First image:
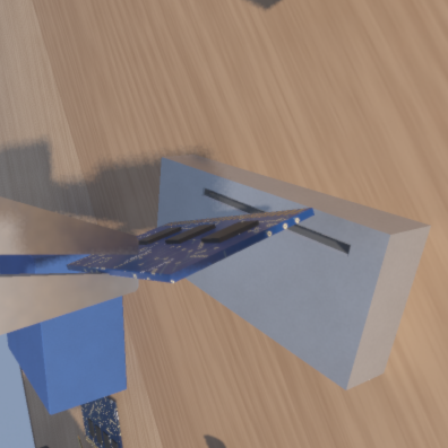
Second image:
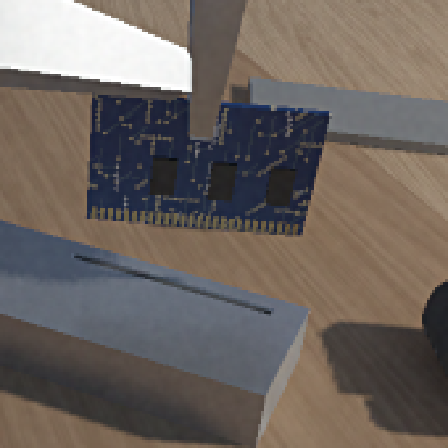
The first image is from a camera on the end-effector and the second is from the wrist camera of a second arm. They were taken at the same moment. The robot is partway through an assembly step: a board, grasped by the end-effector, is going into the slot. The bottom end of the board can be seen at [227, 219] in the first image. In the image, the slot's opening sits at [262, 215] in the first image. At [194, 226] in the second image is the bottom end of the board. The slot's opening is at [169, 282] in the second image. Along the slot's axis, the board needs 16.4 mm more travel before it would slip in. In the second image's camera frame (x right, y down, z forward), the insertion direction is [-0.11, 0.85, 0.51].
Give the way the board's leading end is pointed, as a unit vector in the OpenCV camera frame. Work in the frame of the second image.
[-0.09, 0.73, 0.68]

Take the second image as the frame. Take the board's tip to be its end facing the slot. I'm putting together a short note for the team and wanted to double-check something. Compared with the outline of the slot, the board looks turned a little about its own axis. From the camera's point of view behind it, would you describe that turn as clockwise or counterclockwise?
Counterclockwise

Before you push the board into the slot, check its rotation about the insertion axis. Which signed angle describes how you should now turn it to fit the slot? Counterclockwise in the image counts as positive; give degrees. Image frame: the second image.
-21°

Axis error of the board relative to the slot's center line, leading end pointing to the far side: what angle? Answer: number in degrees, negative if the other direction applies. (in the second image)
12

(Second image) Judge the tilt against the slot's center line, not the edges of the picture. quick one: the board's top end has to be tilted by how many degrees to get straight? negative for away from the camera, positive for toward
-12°

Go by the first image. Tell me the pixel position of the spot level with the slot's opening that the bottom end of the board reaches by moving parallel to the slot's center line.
[274, 211]

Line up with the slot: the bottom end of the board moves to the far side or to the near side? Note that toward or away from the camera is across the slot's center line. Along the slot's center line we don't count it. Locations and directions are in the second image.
Near side

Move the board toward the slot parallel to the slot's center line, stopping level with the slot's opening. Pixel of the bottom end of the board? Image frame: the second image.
[186, 282]

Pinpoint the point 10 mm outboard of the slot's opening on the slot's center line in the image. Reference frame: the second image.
[174, 248]

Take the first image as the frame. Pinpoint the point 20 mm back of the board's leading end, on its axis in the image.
[164, 246]

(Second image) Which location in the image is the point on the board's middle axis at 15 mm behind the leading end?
[201, 177]

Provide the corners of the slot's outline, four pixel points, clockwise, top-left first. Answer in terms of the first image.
[203, 188], [348, 245], [346, 254], [203, 195]

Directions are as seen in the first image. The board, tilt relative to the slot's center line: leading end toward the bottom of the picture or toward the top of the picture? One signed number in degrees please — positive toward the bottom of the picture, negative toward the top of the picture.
-12
